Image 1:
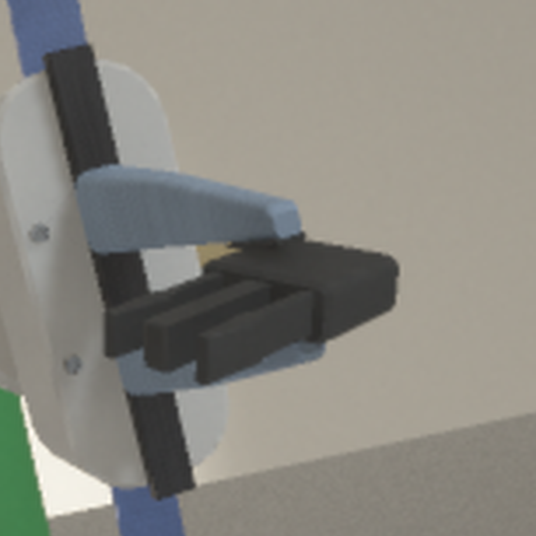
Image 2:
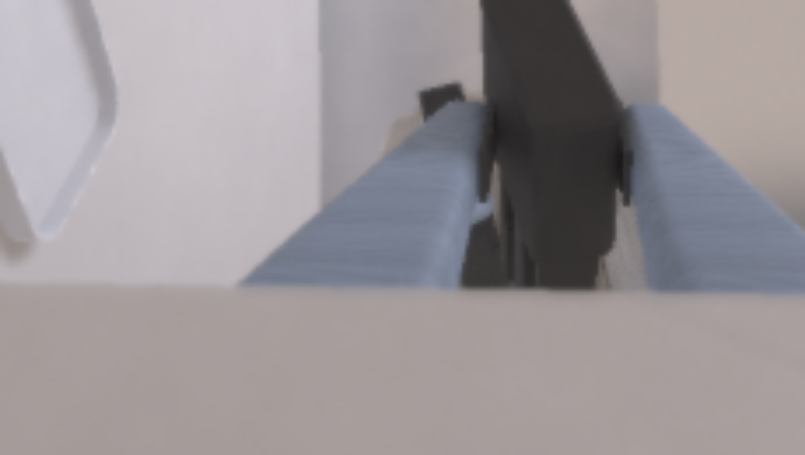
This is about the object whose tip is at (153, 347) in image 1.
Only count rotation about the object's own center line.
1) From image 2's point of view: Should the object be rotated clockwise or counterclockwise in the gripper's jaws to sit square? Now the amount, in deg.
Clockwise, 17.4 degrees
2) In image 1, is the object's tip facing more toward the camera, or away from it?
Toward
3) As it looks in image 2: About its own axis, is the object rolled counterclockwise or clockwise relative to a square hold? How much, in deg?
Counterclockwise, 17.4 degrees
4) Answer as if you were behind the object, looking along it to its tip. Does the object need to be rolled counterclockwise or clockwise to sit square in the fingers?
Clockwise
